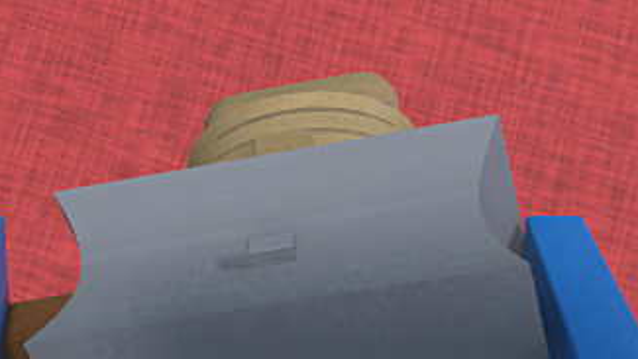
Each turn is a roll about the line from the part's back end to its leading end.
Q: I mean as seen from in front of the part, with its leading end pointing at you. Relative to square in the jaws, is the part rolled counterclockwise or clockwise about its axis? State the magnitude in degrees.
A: 14° clockwise
